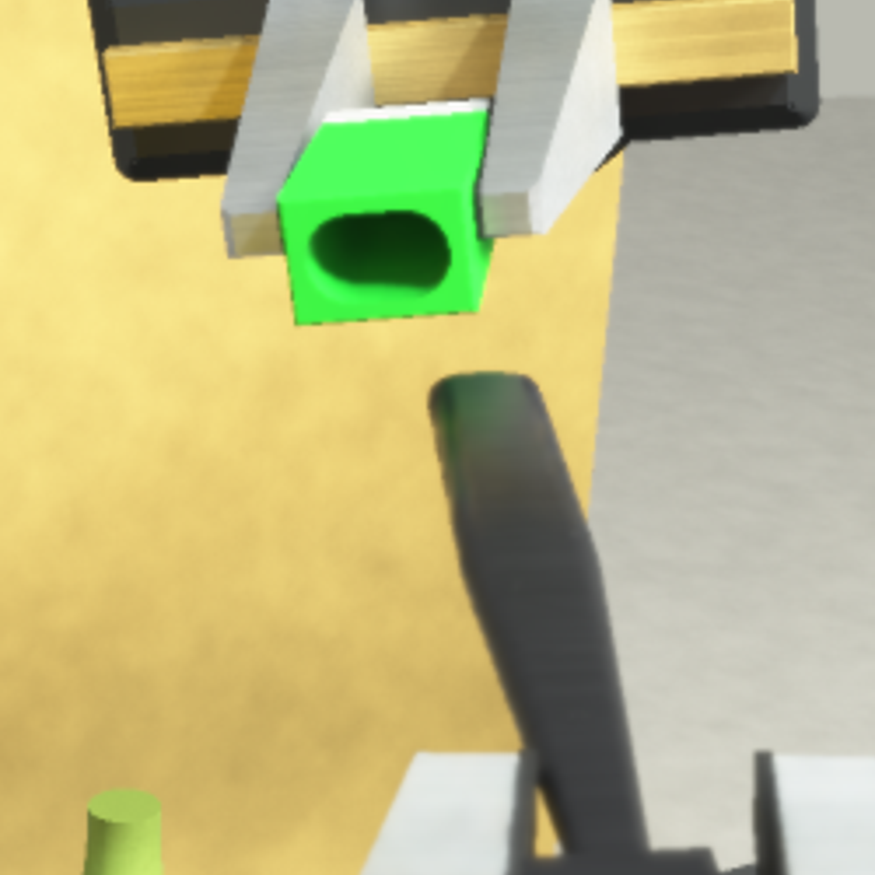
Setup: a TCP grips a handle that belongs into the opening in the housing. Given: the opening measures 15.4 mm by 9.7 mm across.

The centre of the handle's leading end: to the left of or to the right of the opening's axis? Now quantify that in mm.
13.5 mm right
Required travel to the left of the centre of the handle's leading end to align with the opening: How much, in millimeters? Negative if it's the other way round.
13.5
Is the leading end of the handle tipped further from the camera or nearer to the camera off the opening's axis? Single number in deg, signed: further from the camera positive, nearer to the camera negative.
3
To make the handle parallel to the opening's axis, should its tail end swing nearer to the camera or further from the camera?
Further
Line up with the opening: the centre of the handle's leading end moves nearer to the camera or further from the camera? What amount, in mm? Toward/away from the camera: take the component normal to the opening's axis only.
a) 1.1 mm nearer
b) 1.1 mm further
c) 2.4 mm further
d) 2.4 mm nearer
a
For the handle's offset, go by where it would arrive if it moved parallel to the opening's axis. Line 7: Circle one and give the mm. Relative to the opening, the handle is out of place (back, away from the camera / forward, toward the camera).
Back, away from the camera, 1.1 mm
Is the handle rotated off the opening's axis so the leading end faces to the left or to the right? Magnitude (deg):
8° left
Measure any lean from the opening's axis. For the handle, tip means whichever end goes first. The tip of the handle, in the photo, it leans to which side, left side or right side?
left
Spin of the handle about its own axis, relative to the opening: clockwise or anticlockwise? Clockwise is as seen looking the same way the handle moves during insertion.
Clockwise
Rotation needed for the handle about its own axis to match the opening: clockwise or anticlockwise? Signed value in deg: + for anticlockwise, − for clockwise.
6
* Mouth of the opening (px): [378, 256]
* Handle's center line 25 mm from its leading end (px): [506, 479]
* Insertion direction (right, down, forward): [0.04, -0.37, 0.93]
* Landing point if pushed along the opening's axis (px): [498, 304]
